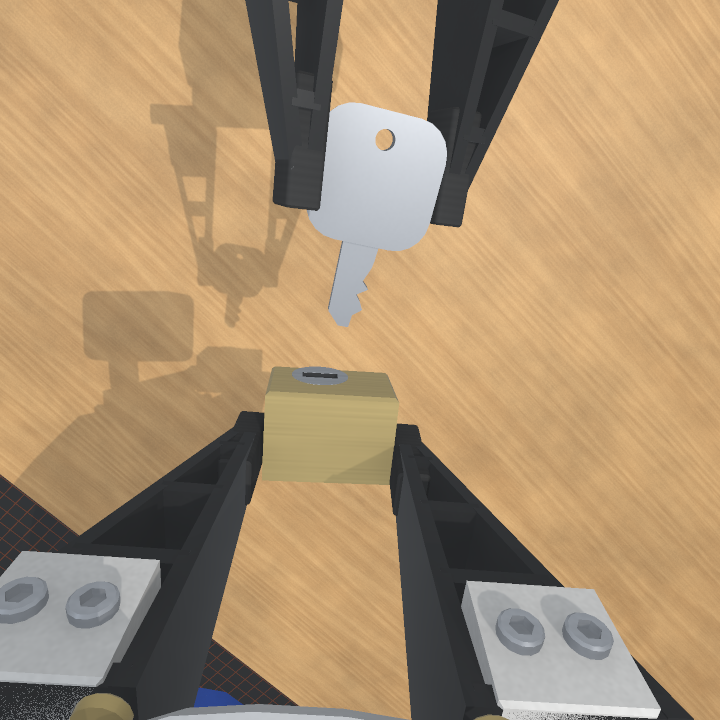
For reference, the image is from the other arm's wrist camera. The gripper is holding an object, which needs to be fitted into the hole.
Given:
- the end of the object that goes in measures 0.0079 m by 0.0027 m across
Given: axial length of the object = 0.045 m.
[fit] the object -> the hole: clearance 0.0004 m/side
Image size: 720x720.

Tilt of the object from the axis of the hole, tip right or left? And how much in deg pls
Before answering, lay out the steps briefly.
Tip at (342, 324)
30 mm back along its center line: (372, 190)
If it were straight, that would be at (353, 186)
The difference has a component of 18.4 px right
At about 4.76 px/mm, that's 18.4 / 4.76 = 3.9 mm
Its back end leans asin(3.9 / 30) = 7° that way, so its tip points left
=> 7° left
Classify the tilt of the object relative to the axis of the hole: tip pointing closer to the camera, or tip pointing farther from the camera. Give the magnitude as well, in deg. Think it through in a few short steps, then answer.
If it were straight, the object would be seen about 77° from end-on
It's seen about 70° from end-on
Its back end leans 77 - 70 = 7° closer to the camera, so its tip points farther from the camera
=> 7° farther
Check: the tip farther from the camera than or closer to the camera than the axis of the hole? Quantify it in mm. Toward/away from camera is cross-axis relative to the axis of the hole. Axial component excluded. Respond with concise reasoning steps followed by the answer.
Tip at (342, 324), hole at (320, 375)
Gap along the axis ≈ 14.4 mm
Pushed straight in, it lands at (337, 383)
Its miss has a component of 6.7 px closer to the camera
Scale that way ≈ 1.35 px/mm
Offset = 6.7 / 1.35 = 5.0 mm
=> 5.0 mm closer
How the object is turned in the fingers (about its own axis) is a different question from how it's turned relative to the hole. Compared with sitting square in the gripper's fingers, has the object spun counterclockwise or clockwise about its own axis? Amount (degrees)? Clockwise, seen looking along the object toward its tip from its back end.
17° clockwise
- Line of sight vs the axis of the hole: 71°
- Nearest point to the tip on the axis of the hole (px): (324, 318)
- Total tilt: 10°
